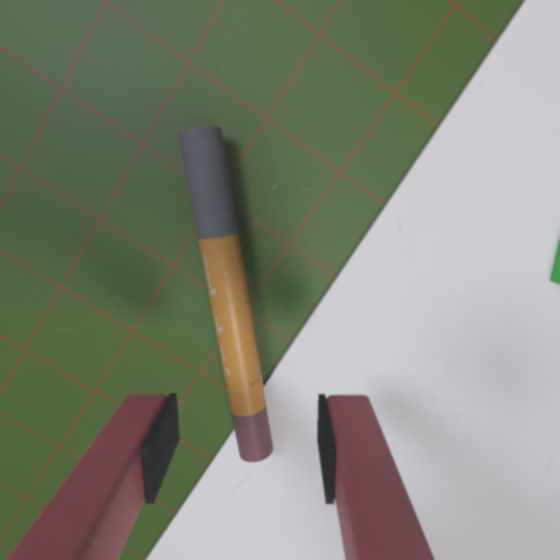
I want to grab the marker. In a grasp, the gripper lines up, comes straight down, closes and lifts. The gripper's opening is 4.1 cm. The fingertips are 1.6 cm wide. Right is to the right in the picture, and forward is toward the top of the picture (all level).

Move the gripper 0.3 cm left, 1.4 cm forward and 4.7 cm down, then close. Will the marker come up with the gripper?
No.

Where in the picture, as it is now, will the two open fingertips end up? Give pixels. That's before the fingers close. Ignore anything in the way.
[198, 318] and [300, 318]

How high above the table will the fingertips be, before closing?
1.5 cm
